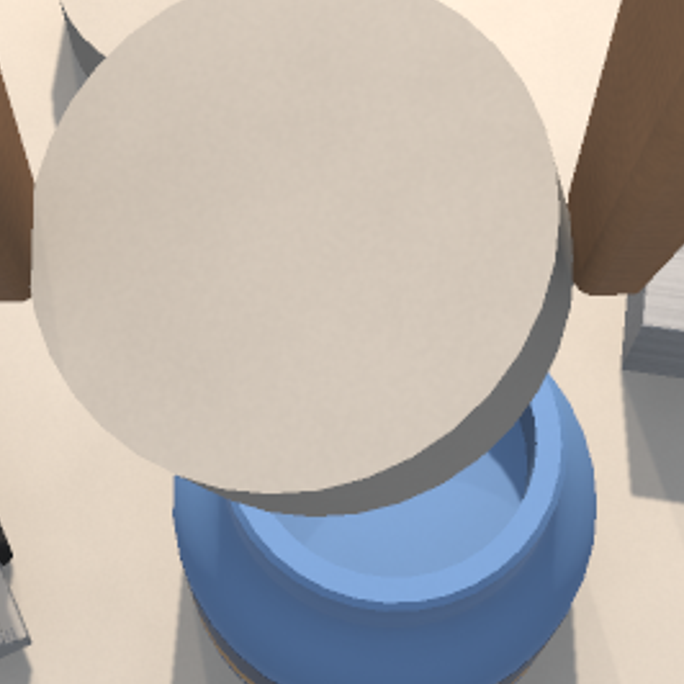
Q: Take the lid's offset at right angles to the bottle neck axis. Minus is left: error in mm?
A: -9.8 mm
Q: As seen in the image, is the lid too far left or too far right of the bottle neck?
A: Too far left
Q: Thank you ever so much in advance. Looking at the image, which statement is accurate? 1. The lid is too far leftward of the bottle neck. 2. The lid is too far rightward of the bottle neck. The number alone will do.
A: 1
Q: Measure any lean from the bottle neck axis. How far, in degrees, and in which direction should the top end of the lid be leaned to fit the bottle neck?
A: 12.3° to the right
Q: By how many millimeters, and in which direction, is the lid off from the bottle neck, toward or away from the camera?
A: 1.8 mm away from the camera
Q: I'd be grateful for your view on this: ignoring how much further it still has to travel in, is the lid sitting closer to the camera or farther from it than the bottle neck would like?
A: farther
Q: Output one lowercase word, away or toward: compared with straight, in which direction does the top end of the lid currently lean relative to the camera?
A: toward
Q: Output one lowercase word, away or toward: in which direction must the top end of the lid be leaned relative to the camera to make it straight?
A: away
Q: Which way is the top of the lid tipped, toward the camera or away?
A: toward
